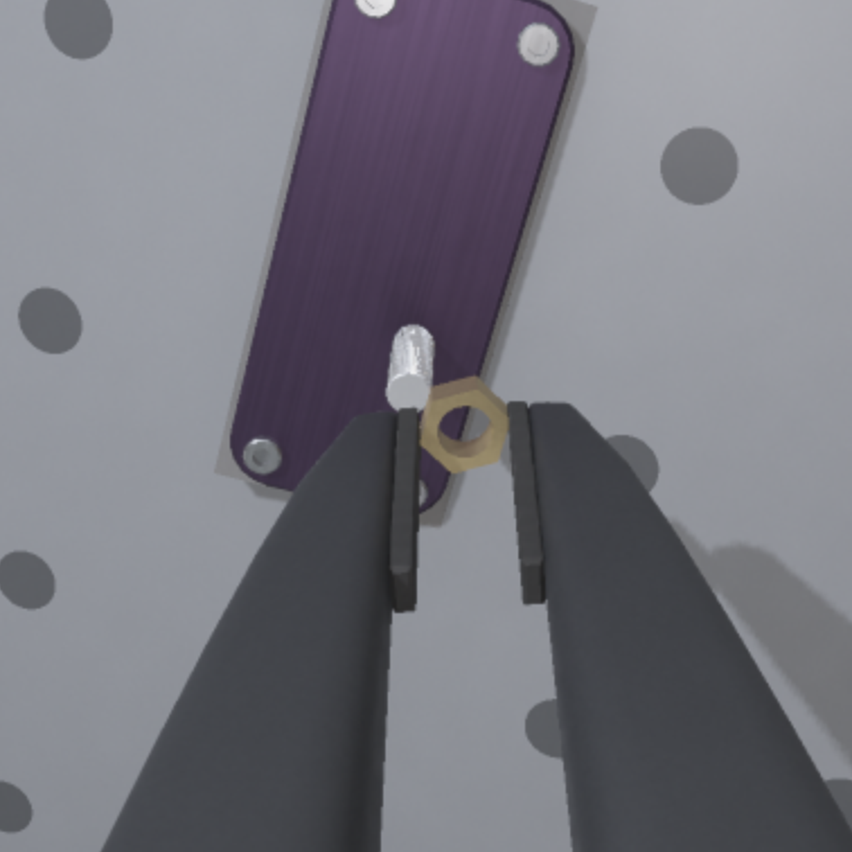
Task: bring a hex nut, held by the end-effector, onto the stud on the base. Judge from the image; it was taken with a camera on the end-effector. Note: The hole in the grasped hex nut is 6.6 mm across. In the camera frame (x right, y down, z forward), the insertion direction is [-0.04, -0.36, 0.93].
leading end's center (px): (463, 416)
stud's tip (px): (408, 393)
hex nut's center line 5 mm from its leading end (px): (465, 431)
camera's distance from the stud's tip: 17.6 cm
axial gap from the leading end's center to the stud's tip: 13.7 mm
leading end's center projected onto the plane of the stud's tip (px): (462, 378)
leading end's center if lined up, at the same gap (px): (404, 433)
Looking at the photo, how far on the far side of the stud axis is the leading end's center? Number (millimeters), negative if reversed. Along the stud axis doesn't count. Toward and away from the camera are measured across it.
-2.5
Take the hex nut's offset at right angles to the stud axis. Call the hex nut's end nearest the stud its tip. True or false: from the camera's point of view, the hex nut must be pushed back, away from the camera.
True
